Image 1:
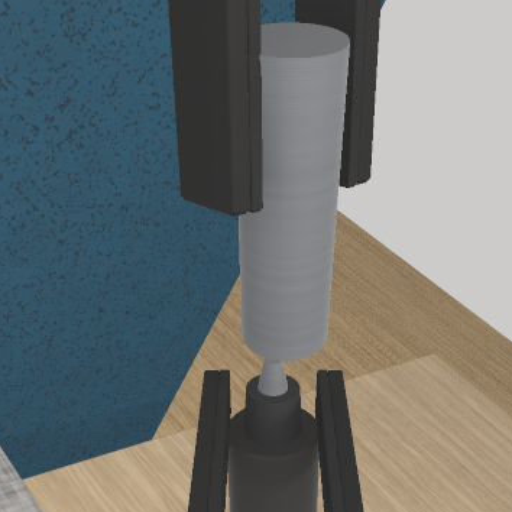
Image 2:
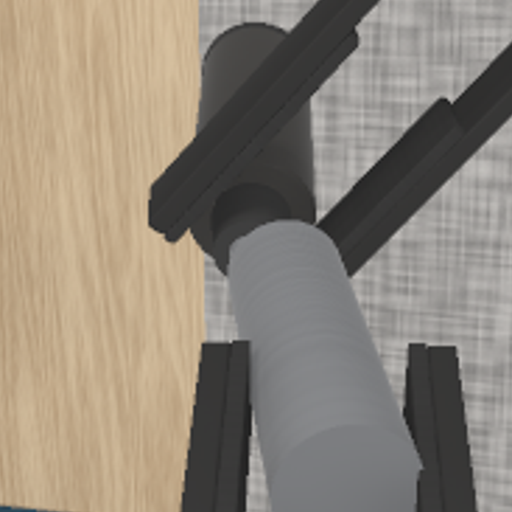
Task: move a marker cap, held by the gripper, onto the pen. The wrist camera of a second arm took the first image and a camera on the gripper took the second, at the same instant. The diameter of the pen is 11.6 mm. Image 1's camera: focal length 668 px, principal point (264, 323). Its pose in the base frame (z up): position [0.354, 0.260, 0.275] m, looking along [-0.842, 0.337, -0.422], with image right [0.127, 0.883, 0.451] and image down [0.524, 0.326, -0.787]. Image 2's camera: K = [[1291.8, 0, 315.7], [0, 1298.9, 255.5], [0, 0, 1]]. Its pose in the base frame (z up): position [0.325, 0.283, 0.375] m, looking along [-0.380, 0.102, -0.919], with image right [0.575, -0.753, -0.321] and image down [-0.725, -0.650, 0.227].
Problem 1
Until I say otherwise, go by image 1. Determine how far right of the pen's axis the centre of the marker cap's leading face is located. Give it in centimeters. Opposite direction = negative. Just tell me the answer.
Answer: +0.20
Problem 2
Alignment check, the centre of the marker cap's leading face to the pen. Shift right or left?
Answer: Left
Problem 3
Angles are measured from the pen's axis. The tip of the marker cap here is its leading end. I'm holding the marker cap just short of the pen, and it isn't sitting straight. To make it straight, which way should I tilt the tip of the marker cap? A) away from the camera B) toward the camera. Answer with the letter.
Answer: B
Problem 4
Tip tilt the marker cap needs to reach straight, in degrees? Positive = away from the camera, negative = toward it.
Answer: -11°
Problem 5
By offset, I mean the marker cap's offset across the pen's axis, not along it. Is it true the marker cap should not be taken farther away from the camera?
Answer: No
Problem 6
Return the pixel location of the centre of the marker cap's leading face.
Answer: (284, 333)
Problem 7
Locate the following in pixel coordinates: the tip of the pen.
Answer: (272, 359)
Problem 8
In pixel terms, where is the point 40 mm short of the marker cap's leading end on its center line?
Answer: (290, 100)
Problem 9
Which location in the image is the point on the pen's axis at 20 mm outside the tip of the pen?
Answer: (272, 261)
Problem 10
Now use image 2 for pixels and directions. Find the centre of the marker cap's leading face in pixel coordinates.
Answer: (284, 272)
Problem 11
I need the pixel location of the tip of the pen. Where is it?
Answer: (249, 279)
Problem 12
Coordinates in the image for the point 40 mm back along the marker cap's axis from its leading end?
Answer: (335, 446)
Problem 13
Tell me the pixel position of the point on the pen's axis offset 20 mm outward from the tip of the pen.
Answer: (246, 370)
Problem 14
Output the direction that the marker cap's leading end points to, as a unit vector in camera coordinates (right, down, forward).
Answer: [-0.14, -0.41, 0.90]
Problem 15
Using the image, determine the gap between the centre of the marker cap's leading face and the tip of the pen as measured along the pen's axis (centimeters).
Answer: 1.07 cm
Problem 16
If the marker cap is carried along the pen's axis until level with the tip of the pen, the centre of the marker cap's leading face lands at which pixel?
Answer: (284, 227)
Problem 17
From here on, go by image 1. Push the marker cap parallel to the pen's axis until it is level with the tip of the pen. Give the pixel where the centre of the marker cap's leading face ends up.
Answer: (284, 386)
